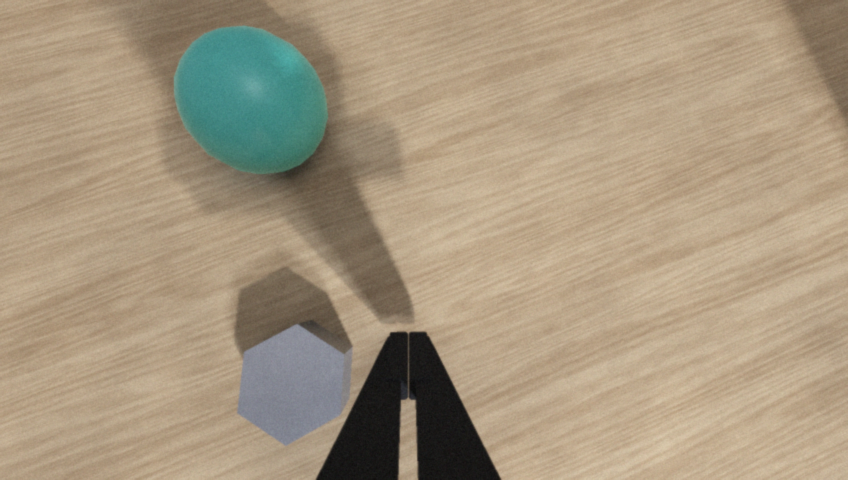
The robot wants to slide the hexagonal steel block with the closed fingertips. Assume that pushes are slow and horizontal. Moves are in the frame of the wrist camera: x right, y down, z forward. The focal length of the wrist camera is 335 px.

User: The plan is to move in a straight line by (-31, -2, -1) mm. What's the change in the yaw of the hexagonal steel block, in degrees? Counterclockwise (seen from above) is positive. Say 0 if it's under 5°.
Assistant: 25

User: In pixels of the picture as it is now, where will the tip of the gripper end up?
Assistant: (329, 336)

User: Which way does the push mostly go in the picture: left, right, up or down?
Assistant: left

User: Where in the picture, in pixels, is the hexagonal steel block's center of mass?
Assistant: (300, 376)

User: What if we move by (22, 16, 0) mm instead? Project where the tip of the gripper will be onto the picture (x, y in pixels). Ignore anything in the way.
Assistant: (465, 380)

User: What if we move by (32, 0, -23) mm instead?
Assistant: (503, 361)

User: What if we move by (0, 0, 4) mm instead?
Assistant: (408, 337)
